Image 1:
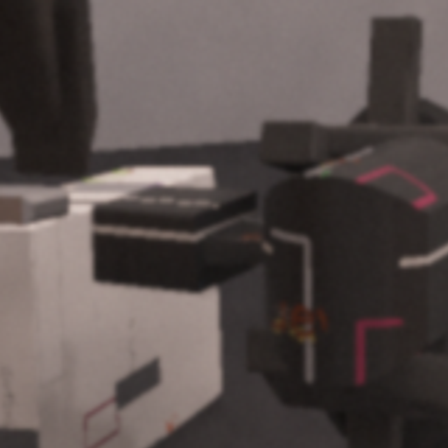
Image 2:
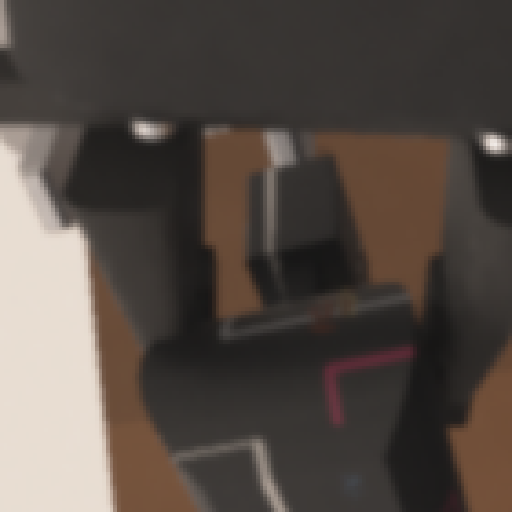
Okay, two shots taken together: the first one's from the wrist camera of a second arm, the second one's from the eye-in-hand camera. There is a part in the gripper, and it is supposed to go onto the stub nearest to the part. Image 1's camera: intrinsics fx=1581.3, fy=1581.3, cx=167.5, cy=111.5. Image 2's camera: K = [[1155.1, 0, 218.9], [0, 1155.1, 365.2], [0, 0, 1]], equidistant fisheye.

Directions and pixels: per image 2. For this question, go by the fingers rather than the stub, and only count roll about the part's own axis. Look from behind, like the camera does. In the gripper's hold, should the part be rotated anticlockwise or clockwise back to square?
It should be rotated clockwise by 17 degrees.

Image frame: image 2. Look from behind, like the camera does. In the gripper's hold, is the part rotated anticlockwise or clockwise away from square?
It's rotated anticlockwise by 17 degrees.

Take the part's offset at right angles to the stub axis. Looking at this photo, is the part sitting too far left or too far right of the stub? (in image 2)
It's sitting too far right.

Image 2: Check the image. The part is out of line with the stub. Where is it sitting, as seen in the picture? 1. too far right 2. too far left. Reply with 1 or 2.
1

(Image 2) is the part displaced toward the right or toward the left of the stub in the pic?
toward the right

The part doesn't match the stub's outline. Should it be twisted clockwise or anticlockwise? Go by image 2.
clockwise

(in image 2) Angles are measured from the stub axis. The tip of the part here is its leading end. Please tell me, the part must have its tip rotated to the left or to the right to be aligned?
To the right.

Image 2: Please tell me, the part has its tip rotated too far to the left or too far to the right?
Too far to the left.

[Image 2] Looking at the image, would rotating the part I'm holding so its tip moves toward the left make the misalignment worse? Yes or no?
Yes
